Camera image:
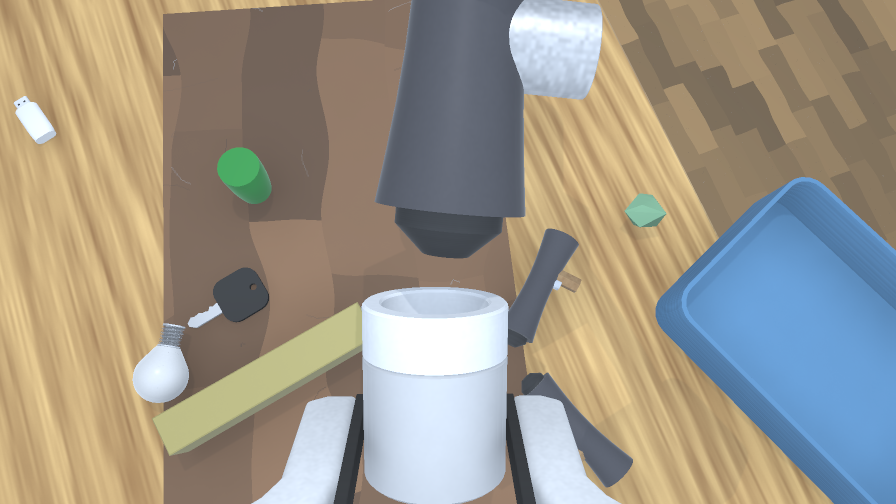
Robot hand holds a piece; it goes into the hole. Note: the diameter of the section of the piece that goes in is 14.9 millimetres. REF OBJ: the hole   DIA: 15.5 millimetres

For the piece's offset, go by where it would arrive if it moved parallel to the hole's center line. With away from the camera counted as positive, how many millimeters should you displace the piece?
2.1 mm
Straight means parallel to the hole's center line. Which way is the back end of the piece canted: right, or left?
It's canted right.
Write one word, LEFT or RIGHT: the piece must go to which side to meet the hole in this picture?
LEFT
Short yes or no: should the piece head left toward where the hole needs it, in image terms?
Yes
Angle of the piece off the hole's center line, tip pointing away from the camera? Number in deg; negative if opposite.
0
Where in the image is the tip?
(445, 254)
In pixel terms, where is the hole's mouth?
(435, 300)
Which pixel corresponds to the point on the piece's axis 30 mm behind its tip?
(467, 31)
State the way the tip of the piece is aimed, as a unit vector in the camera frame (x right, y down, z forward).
[-0.10, 0.99, 0.13]
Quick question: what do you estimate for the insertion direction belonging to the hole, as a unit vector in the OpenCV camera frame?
[0.00, 0.99, 0.14]
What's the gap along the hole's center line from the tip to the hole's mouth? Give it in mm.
7.1 mm
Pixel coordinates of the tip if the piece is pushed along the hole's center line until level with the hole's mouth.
(445, 304)
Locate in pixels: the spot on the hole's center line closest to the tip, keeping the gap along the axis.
(435, 252)
